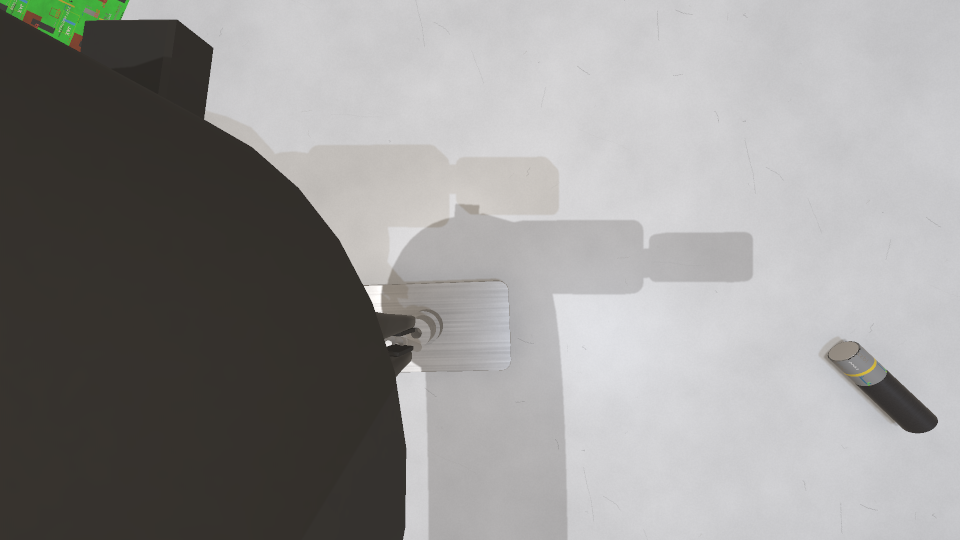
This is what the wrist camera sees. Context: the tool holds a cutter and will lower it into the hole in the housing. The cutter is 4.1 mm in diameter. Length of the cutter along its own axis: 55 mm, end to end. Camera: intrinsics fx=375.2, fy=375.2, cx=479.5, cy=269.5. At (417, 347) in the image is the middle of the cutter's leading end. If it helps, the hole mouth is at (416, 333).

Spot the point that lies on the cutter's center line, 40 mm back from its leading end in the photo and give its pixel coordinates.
(390, 338)
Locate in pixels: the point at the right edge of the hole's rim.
(421, 333)
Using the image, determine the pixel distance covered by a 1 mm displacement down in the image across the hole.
2.1
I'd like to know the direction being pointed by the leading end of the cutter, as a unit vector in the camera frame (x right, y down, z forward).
[0.09, 0.28, 0.96]
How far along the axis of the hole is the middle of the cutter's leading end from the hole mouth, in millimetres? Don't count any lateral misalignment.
3.7 mm
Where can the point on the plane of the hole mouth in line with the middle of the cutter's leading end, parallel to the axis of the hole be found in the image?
(419, 345)
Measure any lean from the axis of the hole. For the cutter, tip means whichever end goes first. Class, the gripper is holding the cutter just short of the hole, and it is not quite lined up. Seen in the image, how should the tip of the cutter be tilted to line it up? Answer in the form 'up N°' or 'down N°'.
up 16°
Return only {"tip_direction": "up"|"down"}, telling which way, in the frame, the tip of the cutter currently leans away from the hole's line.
{"tip_direction": "down"}
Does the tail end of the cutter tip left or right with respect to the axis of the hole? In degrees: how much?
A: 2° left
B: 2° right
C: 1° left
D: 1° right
A
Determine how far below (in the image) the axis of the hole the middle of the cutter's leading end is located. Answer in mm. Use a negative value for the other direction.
6.1
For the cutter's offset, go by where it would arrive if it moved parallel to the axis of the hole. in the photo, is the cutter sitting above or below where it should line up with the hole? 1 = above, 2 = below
2
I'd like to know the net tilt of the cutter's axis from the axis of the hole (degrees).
16°
